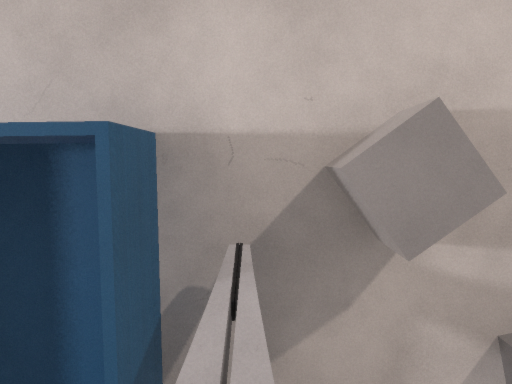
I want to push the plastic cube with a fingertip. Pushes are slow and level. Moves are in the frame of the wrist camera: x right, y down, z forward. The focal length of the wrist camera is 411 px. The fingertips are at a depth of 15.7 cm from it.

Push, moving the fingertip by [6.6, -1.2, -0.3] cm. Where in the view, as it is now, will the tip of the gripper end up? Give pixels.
[415, 219]

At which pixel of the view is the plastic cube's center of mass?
[404, 177]

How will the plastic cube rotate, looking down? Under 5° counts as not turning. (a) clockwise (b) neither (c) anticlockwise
c
